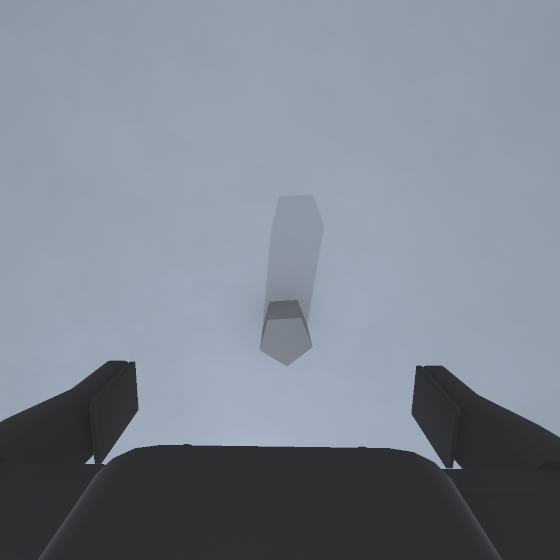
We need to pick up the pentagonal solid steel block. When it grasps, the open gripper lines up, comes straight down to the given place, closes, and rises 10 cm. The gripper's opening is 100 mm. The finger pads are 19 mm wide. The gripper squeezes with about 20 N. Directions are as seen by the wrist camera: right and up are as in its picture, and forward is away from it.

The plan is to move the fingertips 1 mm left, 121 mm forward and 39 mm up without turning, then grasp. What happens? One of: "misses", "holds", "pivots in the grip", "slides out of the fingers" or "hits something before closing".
misses
